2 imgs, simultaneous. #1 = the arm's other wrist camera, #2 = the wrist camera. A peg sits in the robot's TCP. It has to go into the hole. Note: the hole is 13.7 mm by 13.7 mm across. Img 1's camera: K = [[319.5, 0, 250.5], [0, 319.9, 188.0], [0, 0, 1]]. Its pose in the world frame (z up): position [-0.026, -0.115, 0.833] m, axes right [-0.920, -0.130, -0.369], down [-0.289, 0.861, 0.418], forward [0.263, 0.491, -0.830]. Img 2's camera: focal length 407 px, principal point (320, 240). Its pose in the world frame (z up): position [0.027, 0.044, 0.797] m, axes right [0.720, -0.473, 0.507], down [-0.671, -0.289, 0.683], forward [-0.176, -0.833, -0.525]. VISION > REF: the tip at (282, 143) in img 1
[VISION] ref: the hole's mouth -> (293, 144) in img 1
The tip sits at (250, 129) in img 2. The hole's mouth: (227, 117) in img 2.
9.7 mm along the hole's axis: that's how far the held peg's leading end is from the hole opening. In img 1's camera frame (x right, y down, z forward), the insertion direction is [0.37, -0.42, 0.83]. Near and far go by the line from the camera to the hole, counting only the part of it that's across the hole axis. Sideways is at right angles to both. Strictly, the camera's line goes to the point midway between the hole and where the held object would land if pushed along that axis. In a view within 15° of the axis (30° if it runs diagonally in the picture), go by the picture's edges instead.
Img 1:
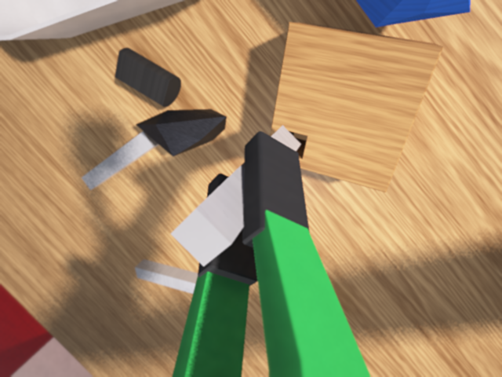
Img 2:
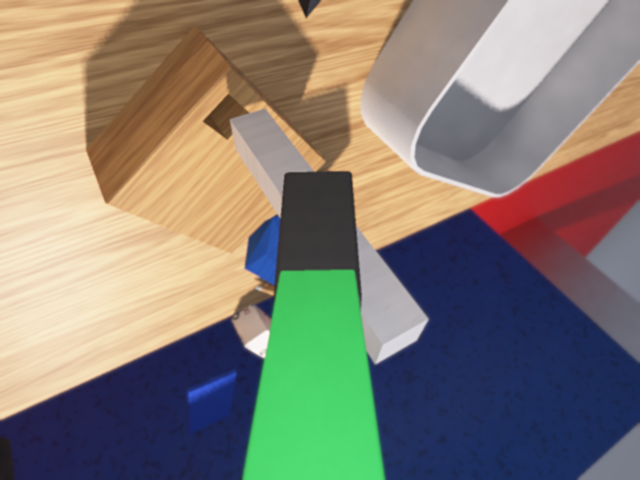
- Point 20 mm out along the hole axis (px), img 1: (282, 156)
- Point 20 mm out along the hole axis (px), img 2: (250, 148)
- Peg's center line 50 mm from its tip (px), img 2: (317, 224)
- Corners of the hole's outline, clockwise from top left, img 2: (228, 93), (251, 114), (227, 140), (202, 121)
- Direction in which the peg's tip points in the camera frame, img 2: [-0.49, -0.71, 0.50]
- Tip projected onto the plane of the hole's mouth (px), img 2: (239, 115)
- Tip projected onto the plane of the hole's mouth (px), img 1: (287, 137)

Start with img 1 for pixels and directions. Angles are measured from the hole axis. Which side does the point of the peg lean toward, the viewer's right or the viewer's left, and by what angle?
The viewer's left, 2.2°

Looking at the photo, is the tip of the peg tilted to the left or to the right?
To the left.

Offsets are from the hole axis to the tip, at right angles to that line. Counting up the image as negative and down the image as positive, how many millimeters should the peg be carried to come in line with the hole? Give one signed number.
+3.4 mm

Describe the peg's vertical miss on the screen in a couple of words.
Too far up

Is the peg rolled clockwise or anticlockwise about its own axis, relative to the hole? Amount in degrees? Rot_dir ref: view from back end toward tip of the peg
Clockwise, 33.6°

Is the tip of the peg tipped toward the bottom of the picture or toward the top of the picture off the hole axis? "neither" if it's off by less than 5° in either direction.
neither

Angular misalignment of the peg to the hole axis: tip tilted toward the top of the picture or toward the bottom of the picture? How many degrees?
Down, 1.1°
